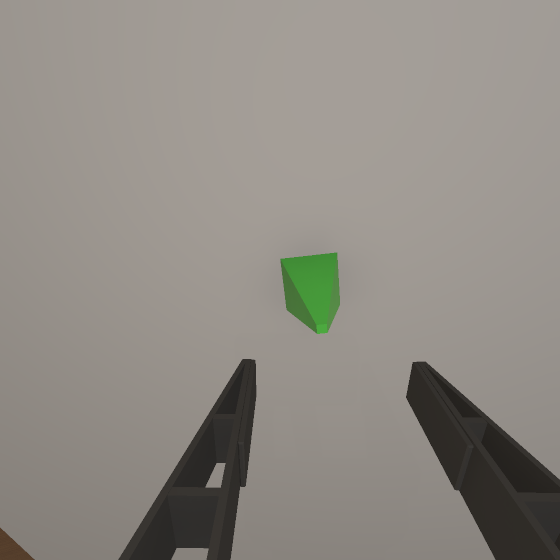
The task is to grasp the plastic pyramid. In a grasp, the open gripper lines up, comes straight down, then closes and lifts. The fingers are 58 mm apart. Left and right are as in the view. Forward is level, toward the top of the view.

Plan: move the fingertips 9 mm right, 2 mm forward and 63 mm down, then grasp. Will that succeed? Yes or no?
Yes

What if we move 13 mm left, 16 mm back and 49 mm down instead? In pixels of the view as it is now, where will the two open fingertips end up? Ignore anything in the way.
(241, 344) and (347, 345)

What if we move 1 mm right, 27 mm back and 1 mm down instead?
(260, 430) and (400, 432)
